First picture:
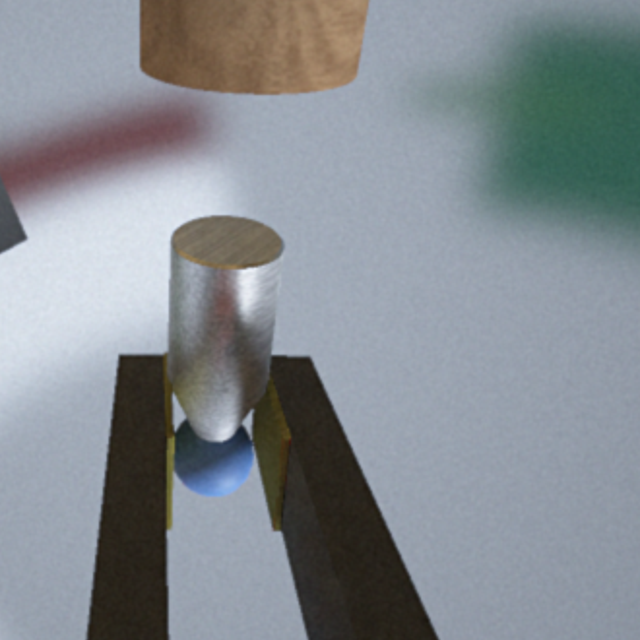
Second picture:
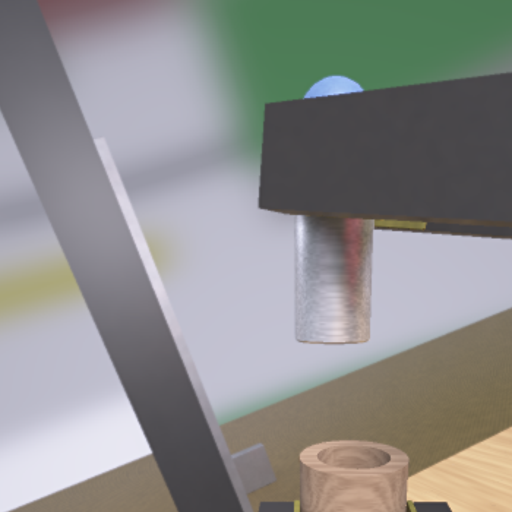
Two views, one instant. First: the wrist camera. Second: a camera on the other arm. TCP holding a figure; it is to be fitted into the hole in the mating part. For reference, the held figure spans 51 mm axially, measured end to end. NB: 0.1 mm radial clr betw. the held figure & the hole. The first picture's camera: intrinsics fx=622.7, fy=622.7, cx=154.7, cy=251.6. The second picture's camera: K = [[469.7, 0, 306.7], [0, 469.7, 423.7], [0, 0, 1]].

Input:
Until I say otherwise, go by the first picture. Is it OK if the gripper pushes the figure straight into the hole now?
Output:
Not yet. Shift the figure 0.8 mm right and 6.6 mm closer to the camera. Then guide it straight in.
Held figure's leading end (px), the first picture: x=227, y=238
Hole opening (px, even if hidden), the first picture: x=246, y=67
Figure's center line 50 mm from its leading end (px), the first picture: x=209, y=476
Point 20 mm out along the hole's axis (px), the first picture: x=234, y=220
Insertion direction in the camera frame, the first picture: [0.01, -0.88, -0.48]
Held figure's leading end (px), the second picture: x=332, y=340
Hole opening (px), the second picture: x=353, y=456
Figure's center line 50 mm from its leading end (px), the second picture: x=335, y=86
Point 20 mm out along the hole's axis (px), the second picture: x=356, y=370
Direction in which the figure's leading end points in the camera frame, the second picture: [0.00, 0.97, 0.26]
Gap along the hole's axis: 26.1 mm
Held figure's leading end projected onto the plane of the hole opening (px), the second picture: x=330, y=450
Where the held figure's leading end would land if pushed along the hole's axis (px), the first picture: x=240, y=55
